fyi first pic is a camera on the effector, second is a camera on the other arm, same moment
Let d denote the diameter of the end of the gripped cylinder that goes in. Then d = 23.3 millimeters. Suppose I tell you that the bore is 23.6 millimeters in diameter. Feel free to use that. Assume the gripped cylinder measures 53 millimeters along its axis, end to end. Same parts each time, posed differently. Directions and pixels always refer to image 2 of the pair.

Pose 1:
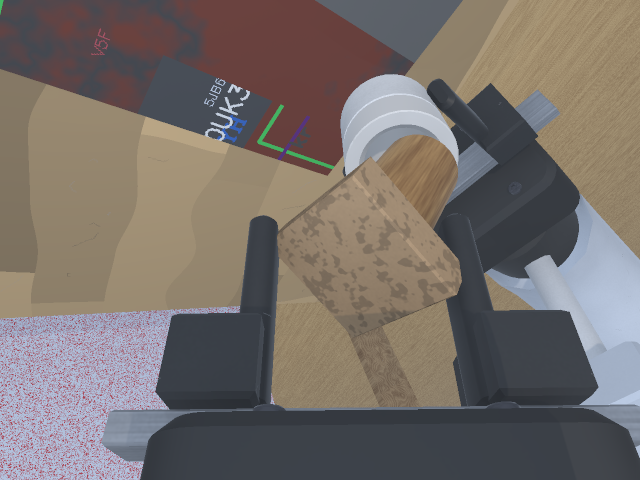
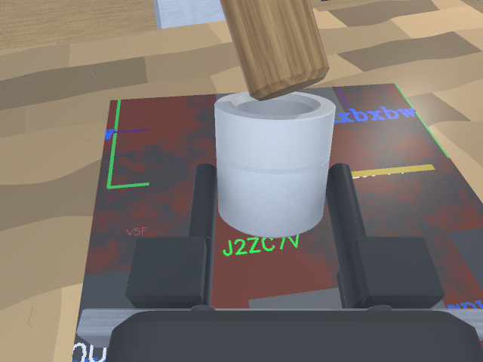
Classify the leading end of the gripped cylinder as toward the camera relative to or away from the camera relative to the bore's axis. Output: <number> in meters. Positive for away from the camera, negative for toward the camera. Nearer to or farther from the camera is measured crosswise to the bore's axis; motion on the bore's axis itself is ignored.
-0.0024
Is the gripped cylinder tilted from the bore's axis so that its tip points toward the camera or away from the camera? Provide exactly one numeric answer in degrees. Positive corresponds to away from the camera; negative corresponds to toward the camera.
-18.2
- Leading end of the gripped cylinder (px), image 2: [291, 89]
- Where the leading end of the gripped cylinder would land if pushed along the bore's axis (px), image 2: [290, 105]
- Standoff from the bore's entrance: 0.0045 m

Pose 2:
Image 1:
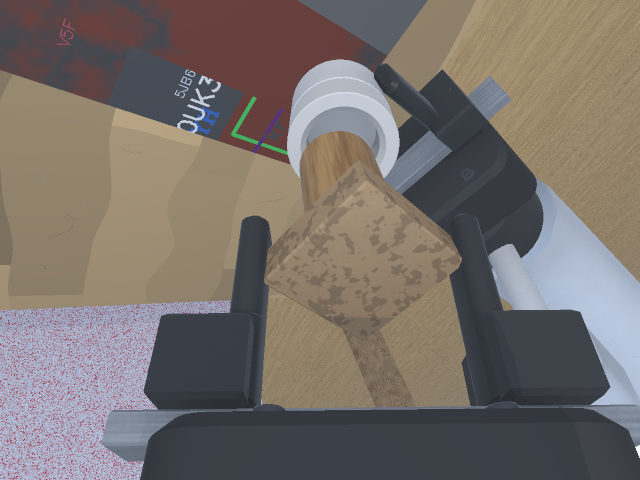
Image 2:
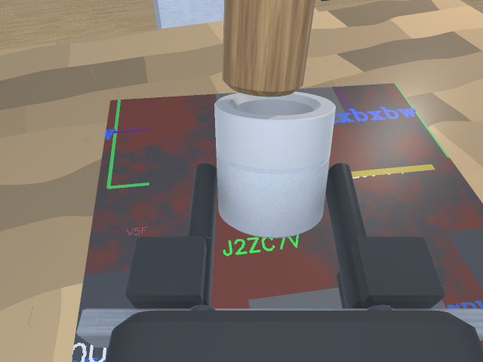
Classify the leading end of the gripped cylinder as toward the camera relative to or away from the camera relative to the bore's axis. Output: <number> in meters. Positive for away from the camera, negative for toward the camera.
-0.0006
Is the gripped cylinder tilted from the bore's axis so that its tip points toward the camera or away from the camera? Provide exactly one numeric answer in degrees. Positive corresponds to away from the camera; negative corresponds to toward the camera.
3.5
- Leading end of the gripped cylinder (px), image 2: [262, 86]
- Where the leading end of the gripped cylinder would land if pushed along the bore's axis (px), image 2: [261, 103]
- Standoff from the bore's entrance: 0.0048 m
